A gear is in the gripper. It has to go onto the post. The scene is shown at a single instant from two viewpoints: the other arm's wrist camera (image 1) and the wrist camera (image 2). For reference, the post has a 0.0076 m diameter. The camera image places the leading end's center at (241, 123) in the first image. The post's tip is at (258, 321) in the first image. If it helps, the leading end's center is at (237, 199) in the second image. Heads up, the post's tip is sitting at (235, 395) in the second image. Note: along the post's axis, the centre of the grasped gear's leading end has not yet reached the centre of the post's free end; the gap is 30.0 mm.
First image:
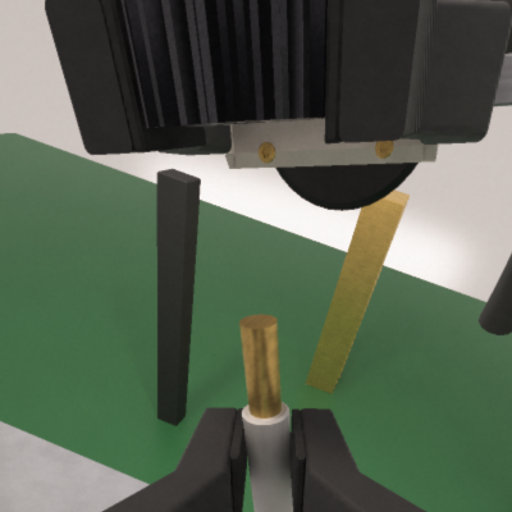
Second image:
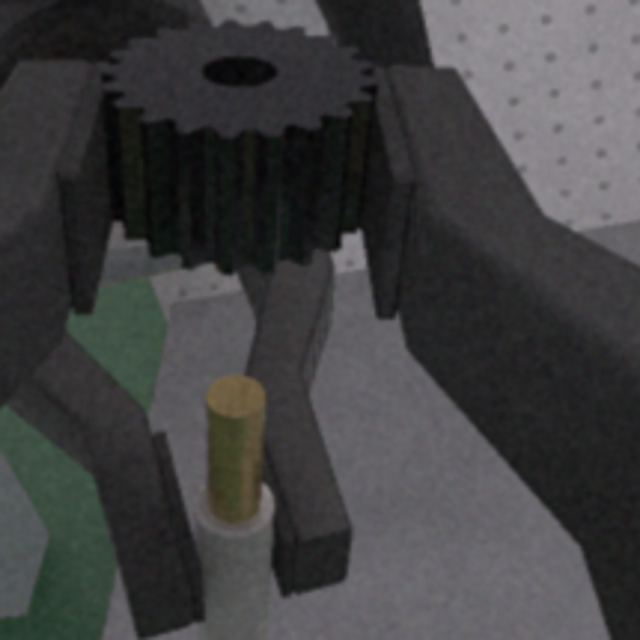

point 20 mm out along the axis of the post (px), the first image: (248, 202)
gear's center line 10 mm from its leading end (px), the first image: (233, 25)
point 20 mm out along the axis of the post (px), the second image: (237, 271)
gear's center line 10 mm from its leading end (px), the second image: (238, 119)
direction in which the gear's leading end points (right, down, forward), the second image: [-0.02, 0.84, 0.55]
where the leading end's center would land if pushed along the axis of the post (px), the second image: (235, 395)
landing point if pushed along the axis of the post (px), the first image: (258, 321)
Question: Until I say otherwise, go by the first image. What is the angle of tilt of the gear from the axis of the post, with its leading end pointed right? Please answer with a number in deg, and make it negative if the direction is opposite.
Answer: 0.0
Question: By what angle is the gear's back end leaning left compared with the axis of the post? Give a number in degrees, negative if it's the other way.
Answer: 0.0
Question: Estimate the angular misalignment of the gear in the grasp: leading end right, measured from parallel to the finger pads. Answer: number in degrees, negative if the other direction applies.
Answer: 0.0
